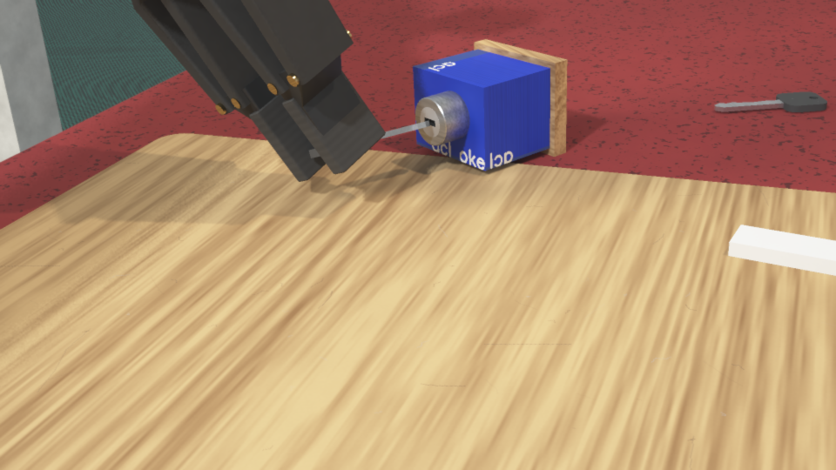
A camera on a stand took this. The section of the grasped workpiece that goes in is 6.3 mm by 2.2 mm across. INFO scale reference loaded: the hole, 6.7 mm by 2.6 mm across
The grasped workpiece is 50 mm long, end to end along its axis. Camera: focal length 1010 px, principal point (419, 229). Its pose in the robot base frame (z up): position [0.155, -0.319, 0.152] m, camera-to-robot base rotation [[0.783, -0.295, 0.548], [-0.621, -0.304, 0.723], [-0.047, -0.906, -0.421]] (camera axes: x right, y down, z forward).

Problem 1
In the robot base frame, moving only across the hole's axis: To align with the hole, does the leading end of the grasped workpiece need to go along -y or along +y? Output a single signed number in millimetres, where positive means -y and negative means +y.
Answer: -1.2

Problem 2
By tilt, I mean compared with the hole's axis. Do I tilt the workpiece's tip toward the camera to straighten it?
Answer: No.

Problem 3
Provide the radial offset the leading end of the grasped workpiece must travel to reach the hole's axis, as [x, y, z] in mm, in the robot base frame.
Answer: [0.0, 1.2, -0.1]

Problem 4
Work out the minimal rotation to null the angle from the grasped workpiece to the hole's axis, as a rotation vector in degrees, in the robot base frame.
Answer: [0, 0, 6]

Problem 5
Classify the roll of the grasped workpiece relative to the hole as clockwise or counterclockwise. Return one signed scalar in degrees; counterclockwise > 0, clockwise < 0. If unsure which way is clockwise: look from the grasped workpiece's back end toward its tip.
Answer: 22

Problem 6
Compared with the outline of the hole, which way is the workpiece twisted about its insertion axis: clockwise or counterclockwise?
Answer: It's twisted counterclockwise.

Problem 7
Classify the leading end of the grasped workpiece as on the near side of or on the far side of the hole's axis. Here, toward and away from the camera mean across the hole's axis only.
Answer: Near side
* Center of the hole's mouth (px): (429, 122)
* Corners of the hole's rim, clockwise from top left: (424, 117), (435, 120), (435, 127), (424, 123)
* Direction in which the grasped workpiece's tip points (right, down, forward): [0.84, -0.27, 0.46]
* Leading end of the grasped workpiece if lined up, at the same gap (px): (426, 123)
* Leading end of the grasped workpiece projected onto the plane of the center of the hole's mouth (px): (431, 122)
